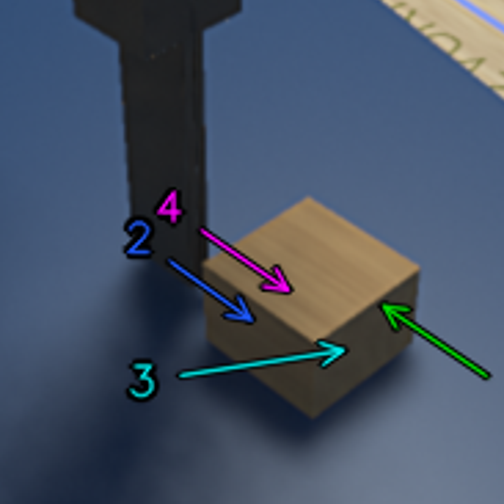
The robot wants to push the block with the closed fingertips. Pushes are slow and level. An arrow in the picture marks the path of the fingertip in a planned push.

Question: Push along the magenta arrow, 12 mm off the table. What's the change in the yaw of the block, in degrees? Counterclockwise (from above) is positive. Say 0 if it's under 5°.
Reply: 0
